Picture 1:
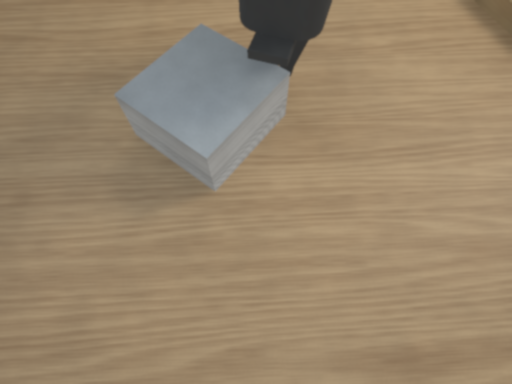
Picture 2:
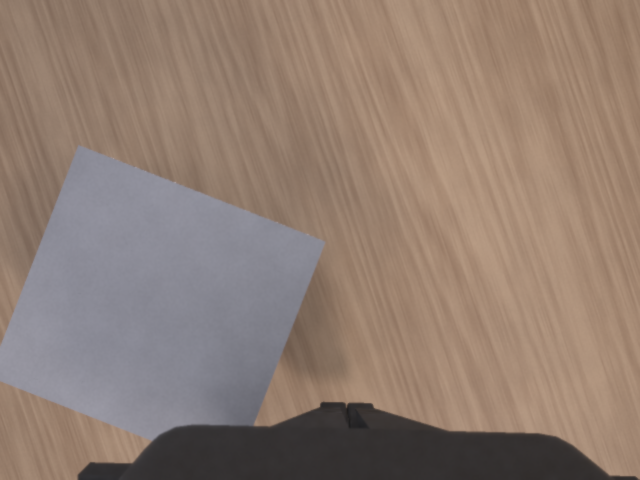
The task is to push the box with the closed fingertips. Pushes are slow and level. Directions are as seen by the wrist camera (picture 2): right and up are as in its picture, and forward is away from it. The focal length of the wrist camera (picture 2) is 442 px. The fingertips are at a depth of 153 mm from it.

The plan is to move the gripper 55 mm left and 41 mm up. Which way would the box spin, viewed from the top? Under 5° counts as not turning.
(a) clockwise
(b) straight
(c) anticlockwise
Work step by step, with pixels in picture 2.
The push goes from (346, 412) to (188, 295).
In picture 2, it goes mostly left.
The center of mass is at (179, 299). Projected to the push's height, it's at (186, 296).
The push's line passes through the center of mass.
Pushing left, through the center of mass, slides it with almost no turn.
Answer: b

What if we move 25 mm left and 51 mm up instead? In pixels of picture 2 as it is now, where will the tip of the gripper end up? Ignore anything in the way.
(274, 265)

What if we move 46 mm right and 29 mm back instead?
(518, 452)

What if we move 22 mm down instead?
(346, 475)

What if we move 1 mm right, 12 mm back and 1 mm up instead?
(350, 423)

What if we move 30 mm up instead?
(346, 326)

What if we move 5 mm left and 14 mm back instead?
(334, 429)
